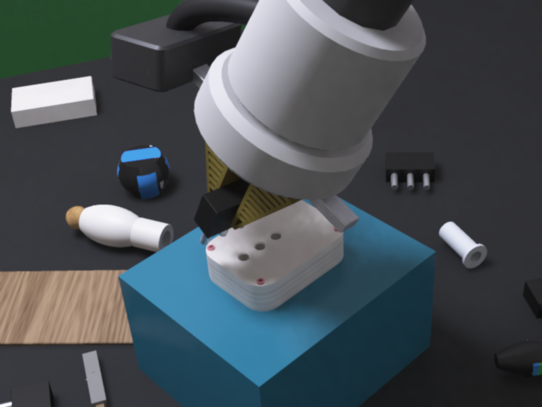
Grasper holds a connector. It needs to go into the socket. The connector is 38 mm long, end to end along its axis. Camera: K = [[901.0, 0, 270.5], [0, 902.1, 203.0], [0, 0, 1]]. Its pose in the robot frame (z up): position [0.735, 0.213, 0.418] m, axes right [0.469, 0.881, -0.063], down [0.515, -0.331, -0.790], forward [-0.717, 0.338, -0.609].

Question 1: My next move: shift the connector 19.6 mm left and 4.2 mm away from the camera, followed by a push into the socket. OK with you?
Not yet. That move goes the wrong way. Swing the connector's back end 18° left and 17° away from the camera, pivoting on its lower end. Twist it 5° counterclockwise, as seen from its back end. Move the connector 19.6 mm right and 4.2 mm away from the camera. Then guide it straight in.
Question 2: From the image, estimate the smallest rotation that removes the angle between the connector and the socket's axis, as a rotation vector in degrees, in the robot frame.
[10, -22, 0]
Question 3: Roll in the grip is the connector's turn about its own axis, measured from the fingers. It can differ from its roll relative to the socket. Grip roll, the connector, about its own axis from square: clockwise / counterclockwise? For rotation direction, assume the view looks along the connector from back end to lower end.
clockwise
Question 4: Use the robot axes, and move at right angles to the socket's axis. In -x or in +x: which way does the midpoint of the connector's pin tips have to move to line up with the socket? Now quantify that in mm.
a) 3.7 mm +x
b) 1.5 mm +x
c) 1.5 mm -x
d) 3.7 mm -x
a
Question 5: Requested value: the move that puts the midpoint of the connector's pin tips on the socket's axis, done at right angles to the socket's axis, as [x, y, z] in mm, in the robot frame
[3.7, 19.7, 0.0]
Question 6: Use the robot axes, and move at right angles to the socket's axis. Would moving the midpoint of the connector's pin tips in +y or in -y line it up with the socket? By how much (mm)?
+y, 19.7 mm
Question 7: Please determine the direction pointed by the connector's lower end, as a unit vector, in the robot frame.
[-0.38, -0.17, -0.91]
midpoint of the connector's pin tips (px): [222, 233]
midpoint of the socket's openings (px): [260, 245]
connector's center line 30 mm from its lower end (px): [235, 200]
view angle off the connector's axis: 37°
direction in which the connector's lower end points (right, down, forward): [-0.27, 0.58, 0.77]
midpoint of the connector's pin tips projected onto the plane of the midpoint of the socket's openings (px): [225, 254]
